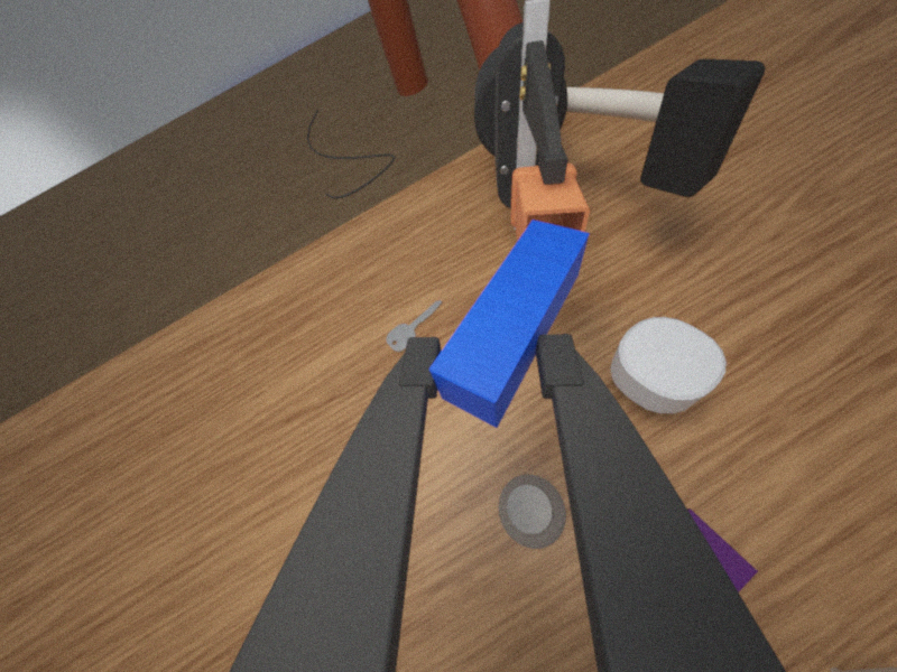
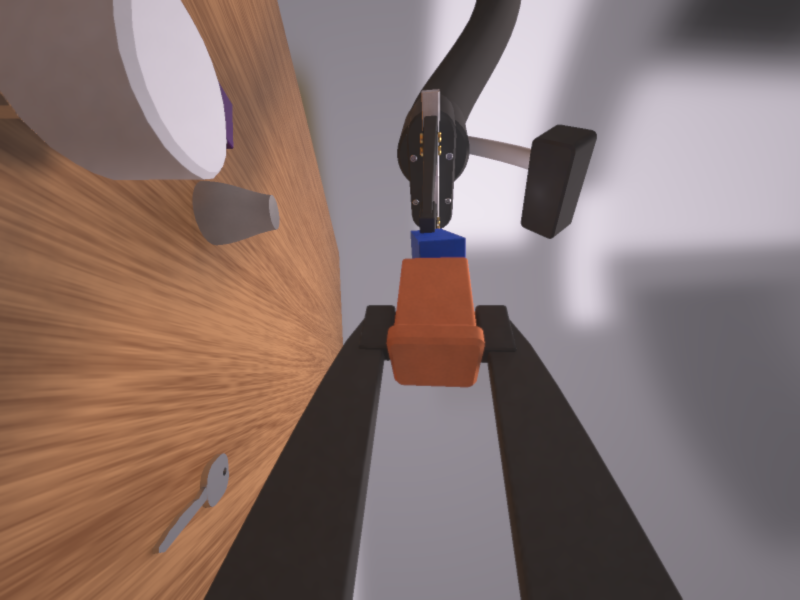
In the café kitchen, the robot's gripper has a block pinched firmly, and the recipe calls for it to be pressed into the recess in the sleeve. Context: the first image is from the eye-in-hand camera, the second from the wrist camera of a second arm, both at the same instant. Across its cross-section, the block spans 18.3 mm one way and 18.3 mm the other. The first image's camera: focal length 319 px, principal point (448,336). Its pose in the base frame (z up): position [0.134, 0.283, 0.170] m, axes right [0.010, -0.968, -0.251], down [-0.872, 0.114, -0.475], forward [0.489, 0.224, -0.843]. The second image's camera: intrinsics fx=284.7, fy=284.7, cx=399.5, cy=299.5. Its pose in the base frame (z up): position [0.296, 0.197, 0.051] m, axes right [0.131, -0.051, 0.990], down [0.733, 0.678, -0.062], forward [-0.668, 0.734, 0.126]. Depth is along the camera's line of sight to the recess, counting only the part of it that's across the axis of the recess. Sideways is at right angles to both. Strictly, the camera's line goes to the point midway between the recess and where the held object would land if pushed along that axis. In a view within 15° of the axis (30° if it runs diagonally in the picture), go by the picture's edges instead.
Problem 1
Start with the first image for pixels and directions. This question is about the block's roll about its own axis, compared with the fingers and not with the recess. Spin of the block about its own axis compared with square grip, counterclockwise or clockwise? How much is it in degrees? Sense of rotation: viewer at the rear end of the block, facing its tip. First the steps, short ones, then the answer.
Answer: Across its tip, its midline runs from (531,241) to (583,255)
Square in the fingers, that would run from (531,240) to (583,256)
So it's rolled about 2° counterclockwise
So: Counterclockwise, 2°
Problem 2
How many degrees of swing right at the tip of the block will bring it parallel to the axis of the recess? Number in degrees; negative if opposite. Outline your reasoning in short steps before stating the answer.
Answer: Tip at (556,248)
50 mm back along its center line: (487,362)
If it were straight, that would be at (589,368)
The difference has a component of 99.2 px left
At about 3.97 px/mm, that's 99.2 / 3.97 = 25.0 mm
Its rear end leans asin(25.0 / 50) = 30° that way, so its tip points right
So: -30
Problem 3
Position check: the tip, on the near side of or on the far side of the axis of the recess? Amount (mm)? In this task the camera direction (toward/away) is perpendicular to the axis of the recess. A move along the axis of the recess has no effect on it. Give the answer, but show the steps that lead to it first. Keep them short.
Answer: The first image: tip at (556,248), recess at (552,238)
The second image: tip at (443,263), recess at (434,282)
Let g be the gap along the axis, d the offset away from the first image's camera, and s the offset to the right in the first image
s ≈ 0.5 mm
In the first image it looks 3.6 mm out along the axis: 0.56 g + 0.83 d = 3.6
In the second image it looks 3.4 mm across the axis (right is positive): -0.94 d + 0.34 s = 3.4
Solving: g = 11.5 mm, d = -3.4 mm
So: Near side, 3.4 mm
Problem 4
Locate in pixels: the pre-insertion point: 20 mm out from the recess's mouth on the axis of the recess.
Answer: (561,271)
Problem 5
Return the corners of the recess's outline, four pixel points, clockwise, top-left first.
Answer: (527,215), (585,211), (574,258), (523,261)
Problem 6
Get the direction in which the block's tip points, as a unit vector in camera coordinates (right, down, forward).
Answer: [0.52, -0.75, 0.41]
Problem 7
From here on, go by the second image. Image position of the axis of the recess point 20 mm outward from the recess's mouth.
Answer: (434,248)
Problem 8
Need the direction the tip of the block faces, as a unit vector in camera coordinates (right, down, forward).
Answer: [0.02, 0.30, -0.95]
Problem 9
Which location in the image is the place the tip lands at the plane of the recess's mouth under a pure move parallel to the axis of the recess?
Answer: (443,283)
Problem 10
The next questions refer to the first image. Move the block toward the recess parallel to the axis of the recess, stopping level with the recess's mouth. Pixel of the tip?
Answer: (551,230)
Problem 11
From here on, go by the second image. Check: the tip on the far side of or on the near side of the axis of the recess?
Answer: Far side
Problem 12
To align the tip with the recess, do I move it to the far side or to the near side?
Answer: Near side
